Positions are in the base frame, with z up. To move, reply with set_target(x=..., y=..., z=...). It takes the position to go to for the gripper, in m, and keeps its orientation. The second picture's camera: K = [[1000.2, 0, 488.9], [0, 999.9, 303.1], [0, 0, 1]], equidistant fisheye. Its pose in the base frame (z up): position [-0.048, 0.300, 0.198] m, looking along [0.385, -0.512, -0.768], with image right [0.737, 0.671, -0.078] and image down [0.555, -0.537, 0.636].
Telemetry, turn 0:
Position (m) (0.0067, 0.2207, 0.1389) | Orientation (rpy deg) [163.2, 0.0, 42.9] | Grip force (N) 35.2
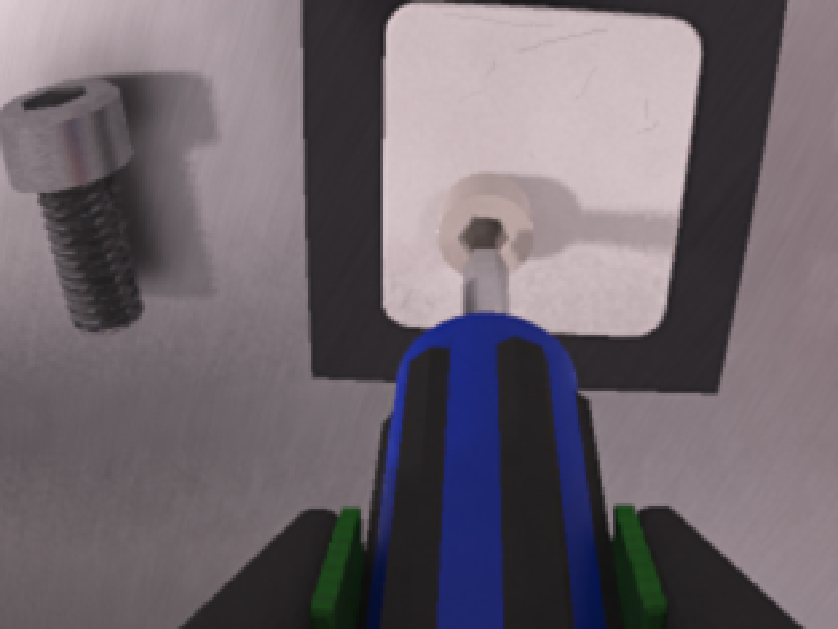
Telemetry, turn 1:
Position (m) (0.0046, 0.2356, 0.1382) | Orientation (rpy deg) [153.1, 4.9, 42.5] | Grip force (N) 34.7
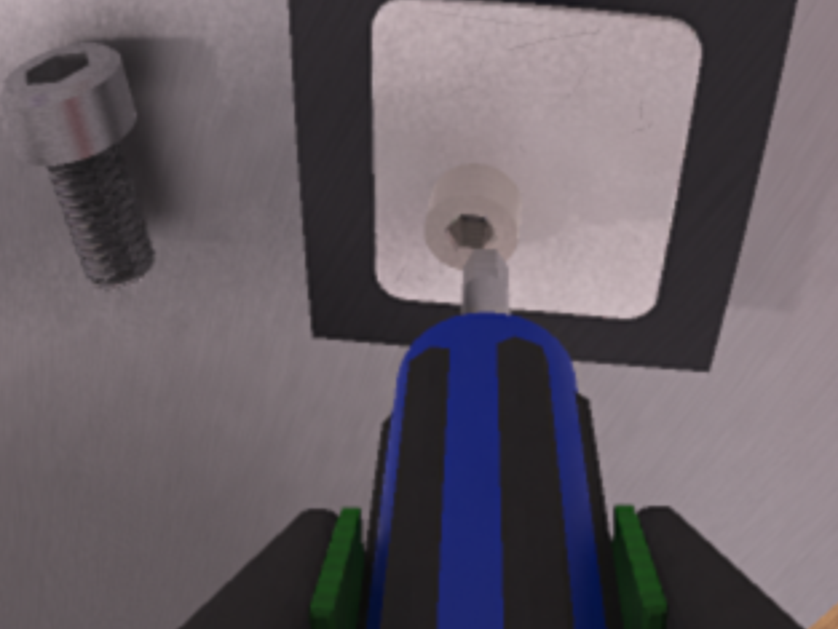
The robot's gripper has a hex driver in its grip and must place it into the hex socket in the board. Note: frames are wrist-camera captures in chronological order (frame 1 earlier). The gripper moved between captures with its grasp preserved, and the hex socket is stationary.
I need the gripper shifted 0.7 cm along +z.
set_target(x=0.0046, y=0.2356, z=0.1452)
